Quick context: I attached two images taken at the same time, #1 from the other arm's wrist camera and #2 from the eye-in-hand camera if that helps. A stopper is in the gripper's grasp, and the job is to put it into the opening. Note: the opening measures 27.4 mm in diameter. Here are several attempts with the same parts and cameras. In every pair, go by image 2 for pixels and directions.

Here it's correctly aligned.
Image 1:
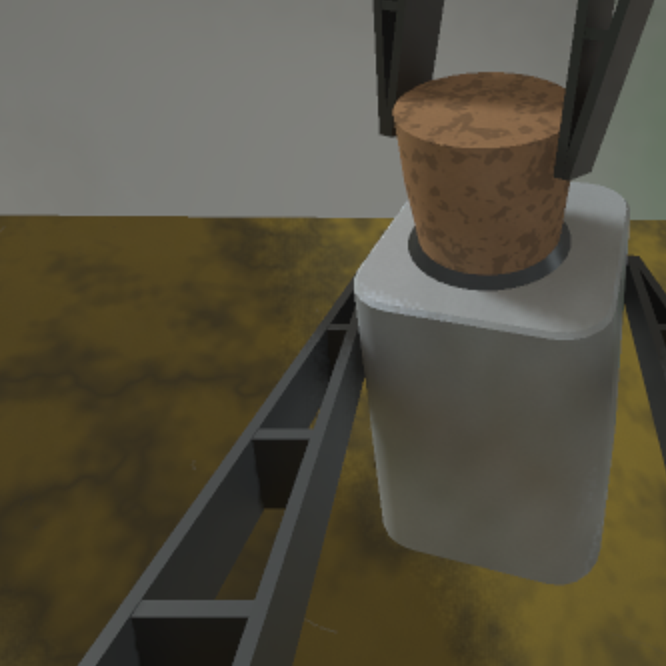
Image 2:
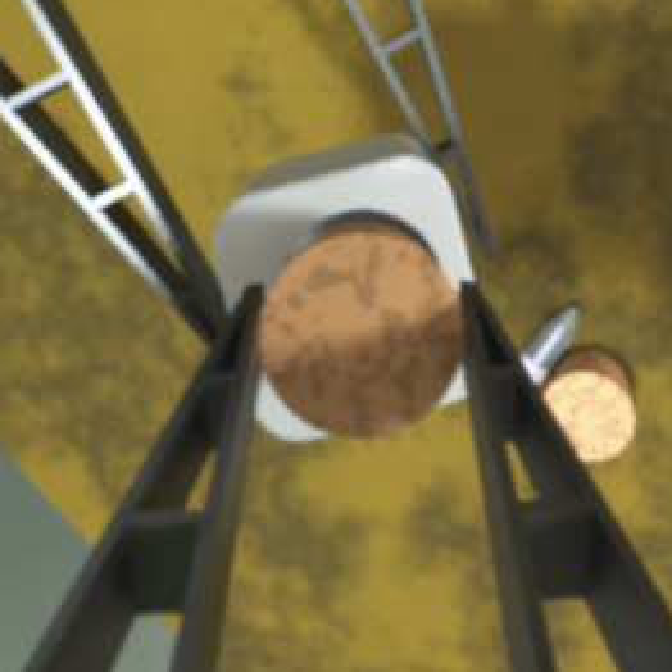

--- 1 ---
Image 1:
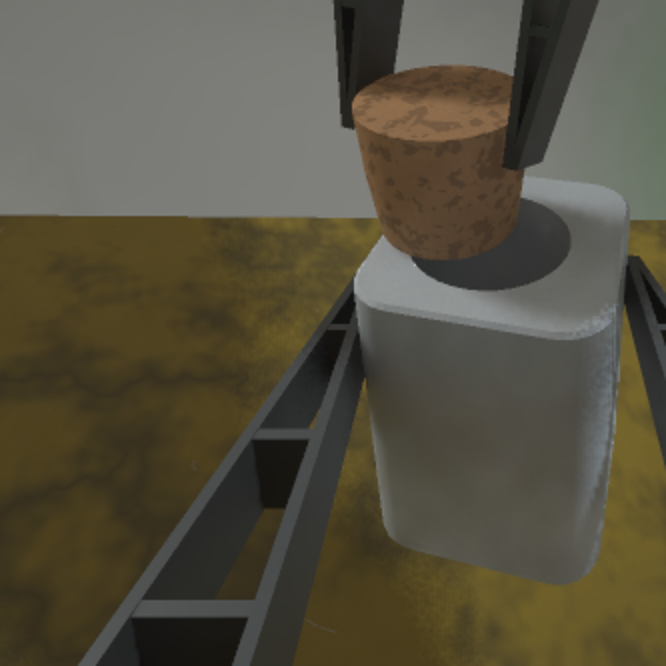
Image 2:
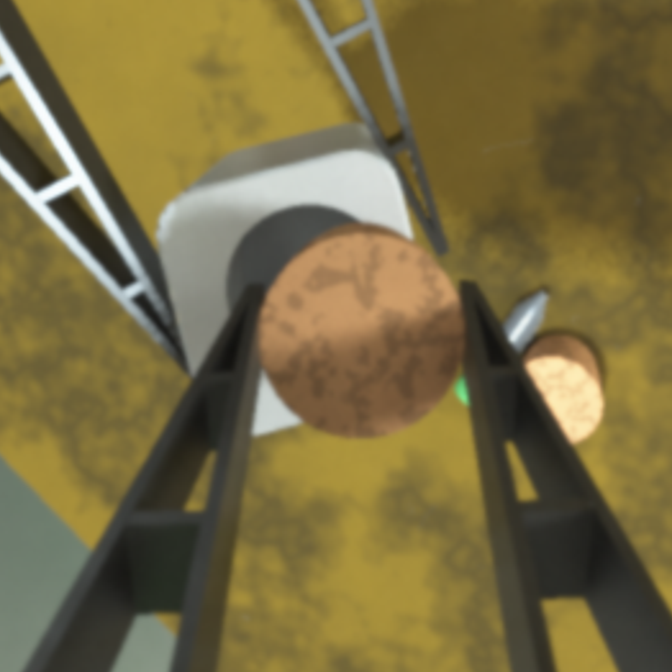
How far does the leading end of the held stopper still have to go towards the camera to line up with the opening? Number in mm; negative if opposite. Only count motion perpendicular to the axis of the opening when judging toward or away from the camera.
0.4

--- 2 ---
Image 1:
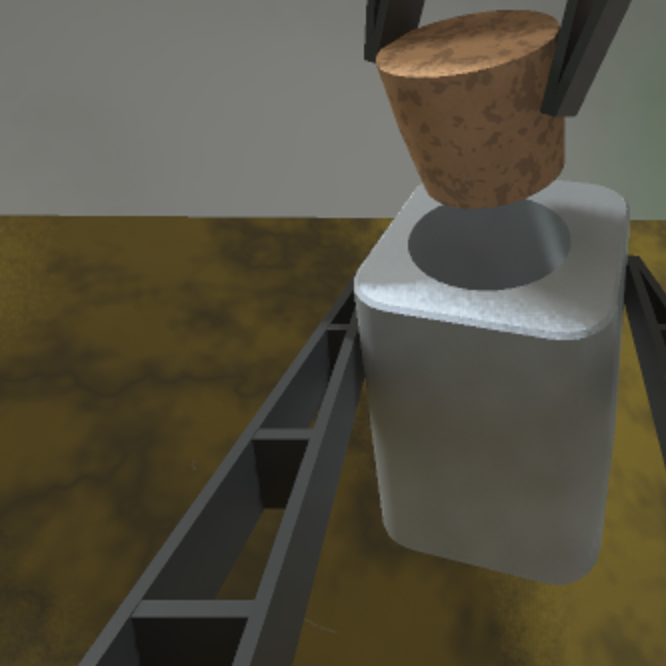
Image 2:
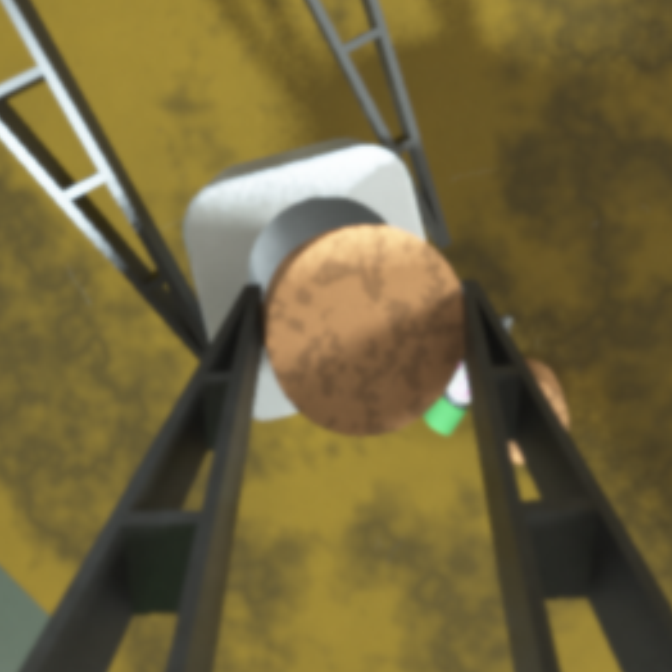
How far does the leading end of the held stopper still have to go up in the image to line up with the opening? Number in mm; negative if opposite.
3.4

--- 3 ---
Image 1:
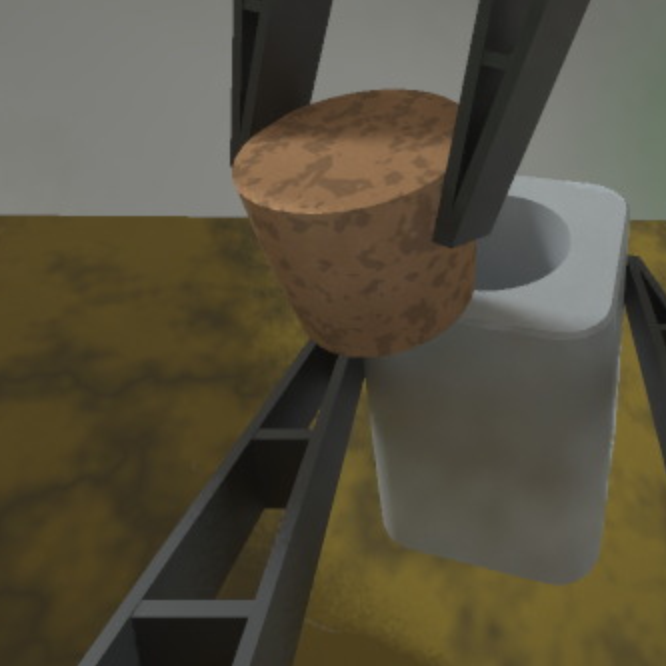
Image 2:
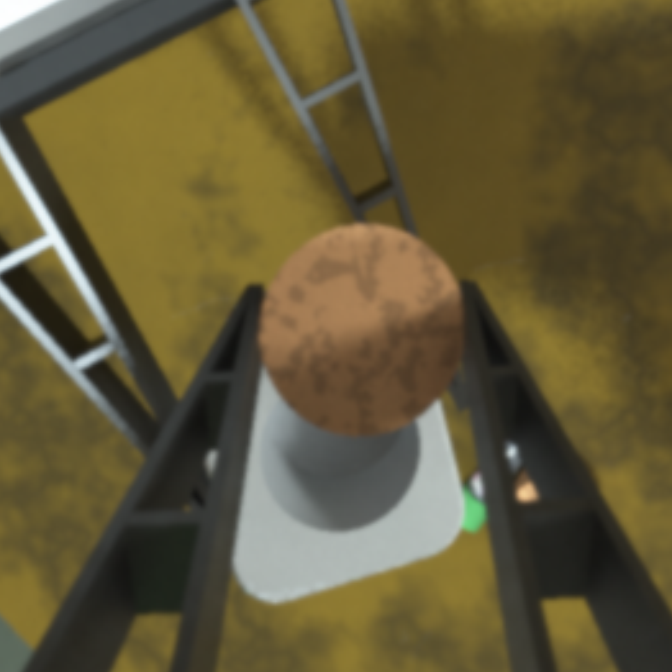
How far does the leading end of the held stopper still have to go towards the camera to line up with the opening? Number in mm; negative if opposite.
-25.1
